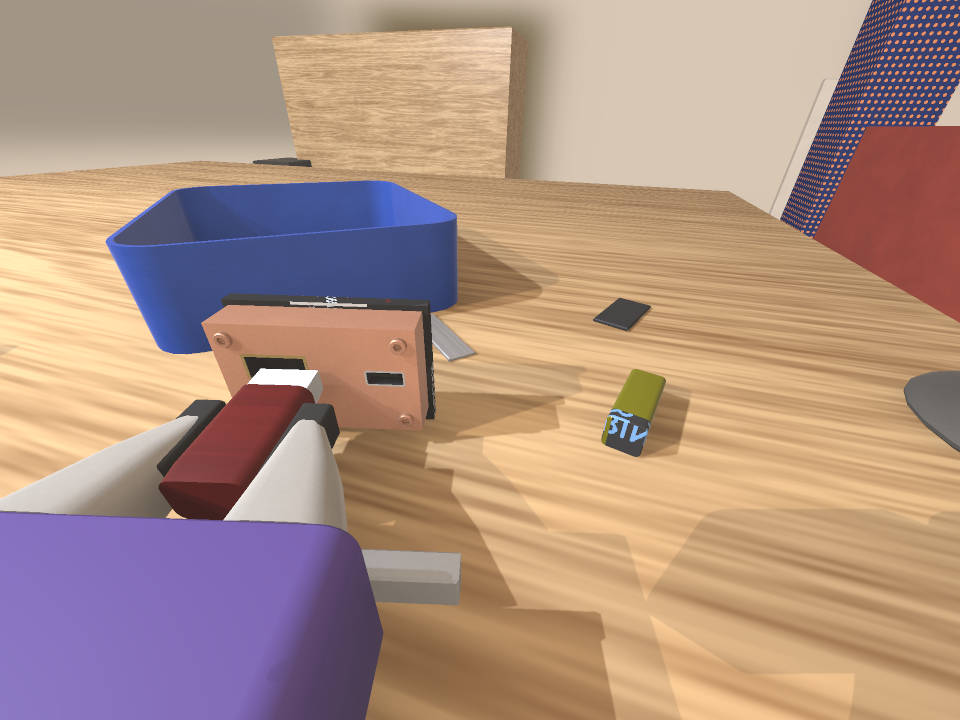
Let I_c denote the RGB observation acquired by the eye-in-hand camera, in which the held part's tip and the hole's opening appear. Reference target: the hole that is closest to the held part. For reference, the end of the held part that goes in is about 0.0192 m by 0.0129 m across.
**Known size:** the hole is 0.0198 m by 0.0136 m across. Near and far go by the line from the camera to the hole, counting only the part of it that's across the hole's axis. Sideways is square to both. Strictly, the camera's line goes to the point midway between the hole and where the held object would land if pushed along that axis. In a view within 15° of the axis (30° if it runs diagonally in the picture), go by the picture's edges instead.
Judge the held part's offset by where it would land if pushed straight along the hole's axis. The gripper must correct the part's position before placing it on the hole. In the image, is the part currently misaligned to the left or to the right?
To the right
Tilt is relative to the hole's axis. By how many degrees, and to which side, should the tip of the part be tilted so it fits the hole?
2° to the right
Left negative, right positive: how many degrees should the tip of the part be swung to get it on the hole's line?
2°
